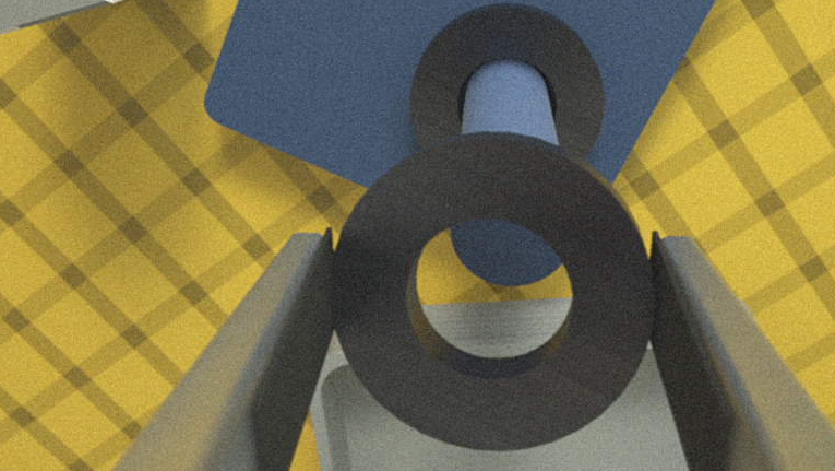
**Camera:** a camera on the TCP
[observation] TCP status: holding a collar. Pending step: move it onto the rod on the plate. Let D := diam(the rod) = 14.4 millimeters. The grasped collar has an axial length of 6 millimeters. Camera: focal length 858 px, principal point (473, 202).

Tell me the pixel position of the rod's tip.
(512, 230)
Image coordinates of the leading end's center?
(494, 283)
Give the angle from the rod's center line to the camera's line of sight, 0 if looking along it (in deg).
24 deg
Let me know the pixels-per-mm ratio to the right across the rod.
8.8
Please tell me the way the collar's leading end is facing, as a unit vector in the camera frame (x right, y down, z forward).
[0.13, -0.20, 0.97]
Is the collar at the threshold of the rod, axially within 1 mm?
No
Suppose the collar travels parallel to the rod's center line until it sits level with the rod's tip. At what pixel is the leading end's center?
(494, 254)
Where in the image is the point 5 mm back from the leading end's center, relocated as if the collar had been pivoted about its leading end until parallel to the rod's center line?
(494, 306)
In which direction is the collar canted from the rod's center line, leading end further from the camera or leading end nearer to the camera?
Further
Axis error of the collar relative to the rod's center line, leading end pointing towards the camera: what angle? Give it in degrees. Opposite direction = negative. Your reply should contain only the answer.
-10
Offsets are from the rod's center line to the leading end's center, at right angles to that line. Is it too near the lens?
No
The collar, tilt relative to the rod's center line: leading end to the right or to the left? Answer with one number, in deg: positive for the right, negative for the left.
6
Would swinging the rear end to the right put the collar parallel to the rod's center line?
Yes
